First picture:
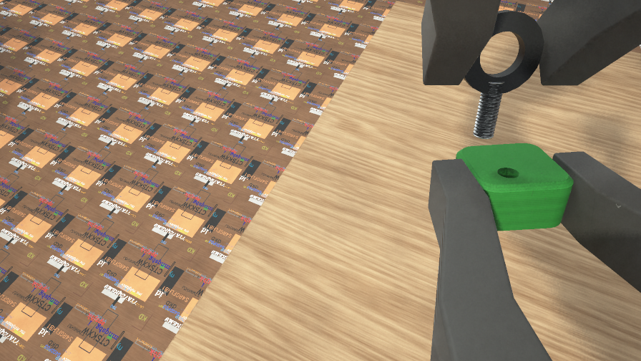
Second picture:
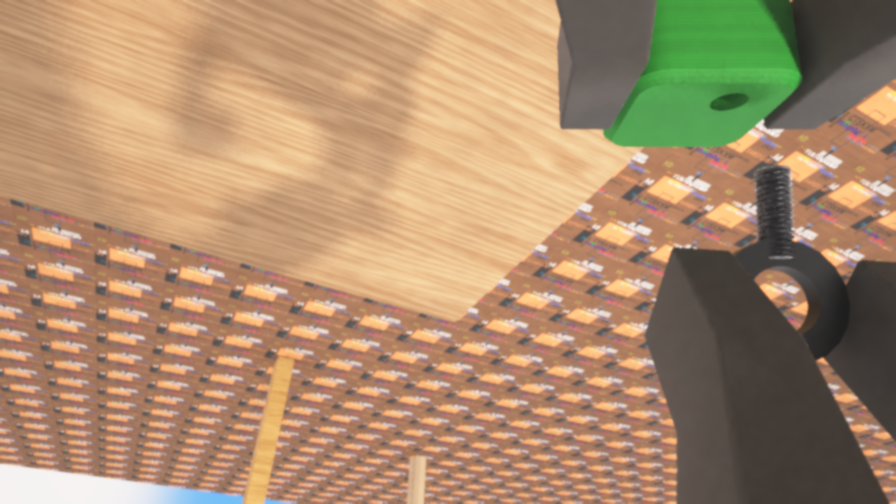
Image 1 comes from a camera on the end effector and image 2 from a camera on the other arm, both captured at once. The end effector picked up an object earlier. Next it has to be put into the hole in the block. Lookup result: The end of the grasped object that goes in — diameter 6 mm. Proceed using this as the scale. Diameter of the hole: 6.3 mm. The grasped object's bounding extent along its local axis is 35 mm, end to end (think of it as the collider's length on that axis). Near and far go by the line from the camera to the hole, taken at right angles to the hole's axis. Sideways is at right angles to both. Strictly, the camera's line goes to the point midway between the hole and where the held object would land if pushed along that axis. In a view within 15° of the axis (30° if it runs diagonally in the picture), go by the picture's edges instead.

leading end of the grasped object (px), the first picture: [482, 135]
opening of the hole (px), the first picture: [508, 172]
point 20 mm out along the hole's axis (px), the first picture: [521, 111]
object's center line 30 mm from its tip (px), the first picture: [504, 29]
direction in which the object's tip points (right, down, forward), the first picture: [0.01, 0.87, 0.49]
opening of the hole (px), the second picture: [728, 102]
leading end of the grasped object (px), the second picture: [772, 170]
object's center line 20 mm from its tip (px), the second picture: [777, 280]
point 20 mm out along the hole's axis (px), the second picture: [740, 209]
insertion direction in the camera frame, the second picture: [0.01, -0.97, 0.23]
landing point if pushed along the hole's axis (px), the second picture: [764, 111]
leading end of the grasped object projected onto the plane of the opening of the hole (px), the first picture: [477, 168]
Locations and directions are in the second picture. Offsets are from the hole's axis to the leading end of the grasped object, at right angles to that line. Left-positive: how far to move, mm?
5.5 mm
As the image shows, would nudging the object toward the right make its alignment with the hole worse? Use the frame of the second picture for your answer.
Yes
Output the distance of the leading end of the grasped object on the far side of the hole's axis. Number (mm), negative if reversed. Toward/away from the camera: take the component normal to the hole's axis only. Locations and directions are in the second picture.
7.1
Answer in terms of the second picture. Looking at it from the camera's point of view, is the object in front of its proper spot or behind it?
behind
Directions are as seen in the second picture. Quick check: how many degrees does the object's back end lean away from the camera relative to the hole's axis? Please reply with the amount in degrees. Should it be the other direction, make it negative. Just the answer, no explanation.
1
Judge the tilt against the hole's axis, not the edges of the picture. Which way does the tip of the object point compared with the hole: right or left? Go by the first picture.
Left
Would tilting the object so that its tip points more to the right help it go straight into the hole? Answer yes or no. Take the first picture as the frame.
yes
